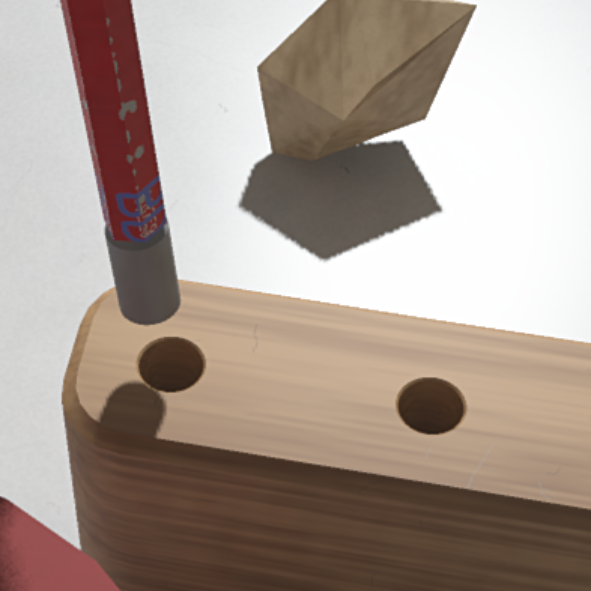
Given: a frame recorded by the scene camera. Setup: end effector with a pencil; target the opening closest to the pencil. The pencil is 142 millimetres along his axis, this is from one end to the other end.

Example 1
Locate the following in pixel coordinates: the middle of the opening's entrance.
(171, 364)

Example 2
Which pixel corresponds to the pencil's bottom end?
(151, 307)

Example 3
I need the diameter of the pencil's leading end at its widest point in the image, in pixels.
45 px

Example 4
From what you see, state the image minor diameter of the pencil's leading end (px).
32 px

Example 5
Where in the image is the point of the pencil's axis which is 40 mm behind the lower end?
(101, 36)

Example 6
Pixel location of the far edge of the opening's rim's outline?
(169, 338)

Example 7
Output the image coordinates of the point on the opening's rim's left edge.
(138, 365)

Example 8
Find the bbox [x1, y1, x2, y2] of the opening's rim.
[138, 338, 203, 390]

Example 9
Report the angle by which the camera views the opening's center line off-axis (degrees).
36 degrees

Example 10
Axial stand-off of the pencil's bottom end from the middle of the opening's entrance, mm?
8.1 mm

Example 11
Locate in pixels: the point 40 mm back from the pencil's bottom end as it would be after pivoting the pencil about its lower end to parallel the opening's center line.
(138, 56)

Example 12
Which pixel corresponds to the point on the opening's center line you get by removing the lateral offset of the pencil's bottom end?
(169, 323)

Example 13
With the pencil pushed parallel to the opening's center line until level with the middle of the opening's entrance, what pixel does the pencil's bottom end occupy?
(153, 349)

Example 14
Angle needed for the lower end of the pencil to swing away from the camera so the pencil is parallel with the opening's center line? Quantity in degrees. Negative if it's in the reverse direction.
5

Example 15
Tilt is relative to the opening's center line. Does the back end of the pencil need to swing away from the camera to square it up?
No

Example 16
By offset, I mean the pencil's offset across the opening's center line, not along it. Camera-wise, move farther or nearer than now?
Nearer

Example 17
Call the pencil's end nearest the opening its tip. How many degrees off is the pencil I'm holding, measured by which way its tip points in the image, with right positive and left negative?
5°

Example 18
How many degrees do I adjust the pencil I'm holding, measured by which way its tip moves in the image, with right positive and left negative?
-5°
